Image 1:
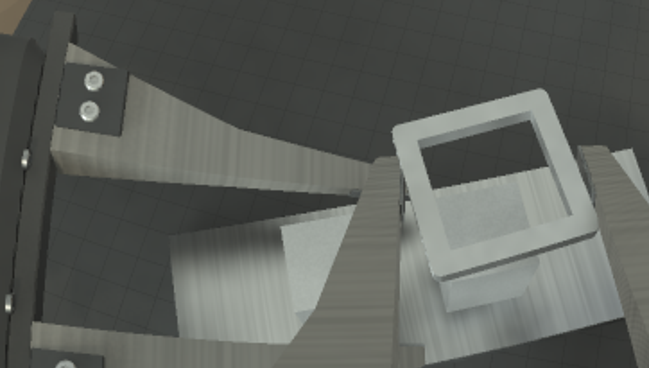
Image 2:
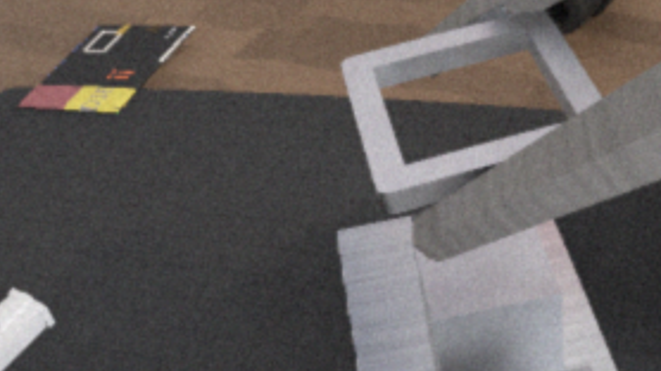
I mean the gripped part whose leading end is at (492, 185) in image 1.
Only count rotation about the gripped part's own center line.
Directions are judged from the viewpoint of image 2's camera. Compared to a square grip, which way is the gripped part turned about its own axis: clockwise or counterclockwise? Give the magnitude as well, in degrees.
13° counterclockwise
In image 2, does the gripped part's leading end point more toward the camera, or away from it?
Away
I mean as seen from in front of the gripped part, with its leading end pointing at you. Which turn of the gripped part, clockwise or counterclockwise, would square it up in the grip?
Counterclockwise
